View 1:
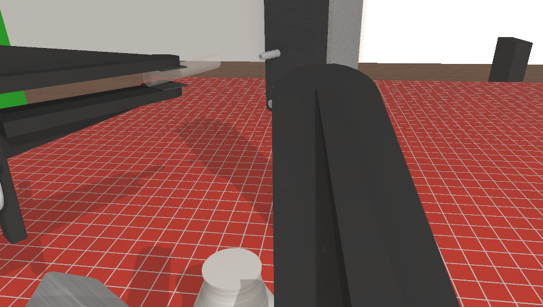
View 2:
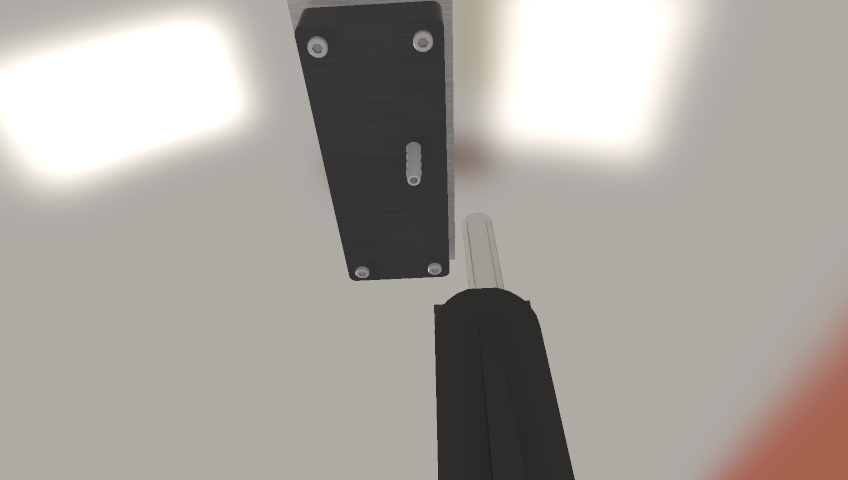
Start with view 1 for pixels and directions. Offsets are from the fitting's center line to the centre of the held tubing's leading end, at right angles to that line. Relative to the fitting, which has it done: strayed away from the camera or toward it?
away
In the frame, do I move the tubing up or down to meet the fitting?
down
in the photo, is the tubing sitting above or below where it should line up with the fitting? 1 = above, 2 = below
1
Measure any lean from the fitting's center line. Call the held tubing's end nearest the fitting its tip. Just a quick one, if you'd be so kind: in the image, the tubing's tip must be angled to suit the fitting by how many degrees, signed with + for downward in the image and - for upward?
+2°
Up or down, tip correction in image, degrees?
Down 2°
